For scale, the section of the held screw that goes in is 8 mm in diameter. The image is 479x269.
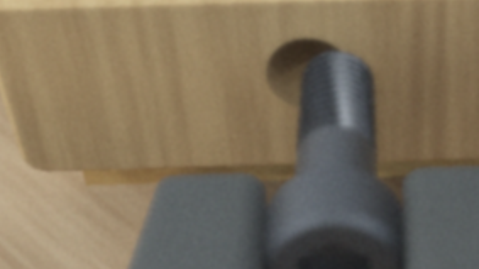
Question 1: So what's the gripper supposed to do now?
Swing the held screw's back end 4.7 degrees away from the viewer, pivoting on its leading end. Shift the held screw 3.1 mm to the left and 0.7 mm away from the viewer. Then push it straight in.
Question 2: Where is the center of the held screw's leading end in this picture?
(337, 82)
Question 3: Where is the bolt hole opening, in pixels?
(308, 74)
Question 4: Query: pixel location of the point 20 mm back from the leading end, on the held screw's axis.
(335, 193)
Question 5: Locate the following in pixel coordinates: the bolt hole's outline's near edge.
(309, 37)
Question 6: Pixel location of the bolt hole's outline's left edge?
(265, 72)
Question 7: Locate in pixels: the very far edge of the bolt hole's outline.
(307, 108)
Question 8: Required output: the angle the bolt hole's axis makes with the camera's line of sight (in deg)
34.8
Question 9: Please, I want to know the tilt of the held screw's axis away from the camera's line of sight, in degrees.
30.4
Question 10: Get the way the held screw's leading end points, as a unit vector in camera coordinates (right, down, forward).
[-0.03, -0.64, 0.77]
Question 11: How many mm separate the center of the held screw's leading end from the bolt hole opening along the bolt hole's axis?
2.3 mm
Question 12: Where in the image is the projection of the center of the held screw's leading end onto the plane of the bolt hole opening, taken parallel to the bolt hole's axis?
(337, 70)
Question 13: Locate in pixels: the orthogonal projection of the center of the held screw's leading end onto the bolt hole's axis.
(308, 86)
